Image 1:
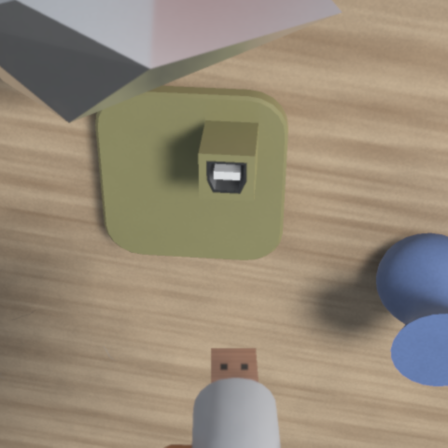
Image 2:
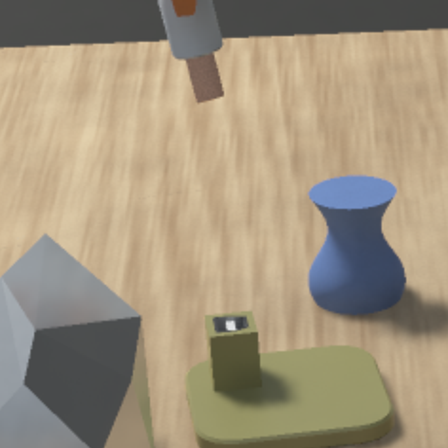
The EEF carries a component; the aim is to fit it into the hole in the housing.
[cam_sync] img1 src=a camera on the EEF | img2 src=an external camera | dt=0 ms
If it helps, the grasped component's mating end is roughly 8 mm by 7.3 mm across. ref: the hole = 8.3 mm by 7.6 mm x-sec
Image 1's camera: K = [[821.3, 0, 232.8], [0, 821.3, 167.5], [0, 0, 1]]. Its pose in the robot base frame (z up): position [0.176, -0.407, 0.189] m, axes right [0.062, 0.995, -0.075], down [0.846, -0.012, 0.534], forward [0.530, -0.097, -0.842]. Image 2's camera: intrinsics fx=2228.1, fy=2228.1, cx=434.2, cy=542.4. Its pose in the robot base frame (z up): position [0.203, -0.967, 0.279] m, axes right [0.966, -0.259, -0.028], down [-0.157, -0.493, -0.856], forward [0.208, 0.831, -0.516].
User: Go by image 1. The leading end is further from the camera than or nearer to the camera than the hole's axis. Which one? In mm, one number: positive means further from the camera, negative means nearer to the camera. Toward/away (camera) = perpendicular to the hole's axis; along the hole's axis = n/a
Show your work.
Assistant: Image 1: leading end at [233, 364], hole at [226, 177]
Image 2: leading end at [209, 96], hole at [230, 323]
Let g be the gap along the axis, d the offset away from image 1's camera, and s the offset to the right in image 1
s ≈ 6.2 mm
In image 1 it looks 33.0 mm out along the axis: 0.55 g + 0.84 d - 0.02 s = 33.0
In image 2 it looks 58.1 mm out along the axis: 0.9 g - 0.01 d + 0.43 s = 58.1
Solving: g = 61.6 mm, d = -0.9 mm
Answer: -0.9

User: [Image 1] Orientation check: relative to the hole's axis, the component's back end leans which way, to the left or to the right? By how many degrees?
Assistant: right, 5°

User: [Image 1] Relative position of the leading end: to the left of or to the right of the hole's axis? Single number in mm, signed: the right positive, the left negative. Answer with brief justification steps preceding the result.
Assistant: Leading end at [233, 364], hole at [226, 177]
Gap along the axis ≈ 61.3 mm
Pushed straight in, it lands at [252, 178]
Its miss has a component of 25.4 px to the right
Scale that way ≈ 4.11 px/mm
Offset = 25.4 / 4.11 = 6.2 mm
Answer: 6.2

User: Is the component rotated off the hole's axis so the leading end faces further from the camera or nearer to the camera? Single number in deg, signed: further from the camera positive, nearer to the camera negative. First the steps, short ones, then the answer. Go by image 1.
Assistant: If it were straight, the component would be seen about 46° from end-on
It's seen about 37° from end-on
Its back end leans 46 - 37 = 9° nearer to the camera, so its leading end points further from the camera
Answer: 9

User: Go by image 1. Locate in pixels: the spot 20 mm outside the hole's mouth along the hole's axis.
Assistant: [219, 226]

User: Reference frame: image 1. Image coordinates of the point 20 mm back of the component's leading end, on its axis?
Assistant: [236, 441]

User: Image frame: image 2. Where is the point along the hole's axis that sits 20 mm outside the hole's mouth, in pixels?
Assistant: [225, 254]

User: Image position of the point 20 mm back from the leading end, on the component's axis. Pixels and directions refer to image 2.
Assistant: [190, 20]

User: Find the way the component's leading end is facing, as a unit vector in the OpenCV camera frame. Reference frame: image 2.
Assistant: [0.20, 0.87, 0.45]

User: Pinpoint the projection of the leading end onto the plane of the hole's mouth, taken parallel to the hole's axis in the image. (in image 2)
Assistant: [228, 314]

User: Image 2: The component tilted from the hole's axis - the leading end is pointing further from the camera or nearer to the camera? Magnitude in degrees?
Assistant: nearer, 5°

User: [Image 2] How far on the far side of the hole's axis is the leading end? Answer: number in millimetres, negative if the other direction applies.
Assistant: 6.2
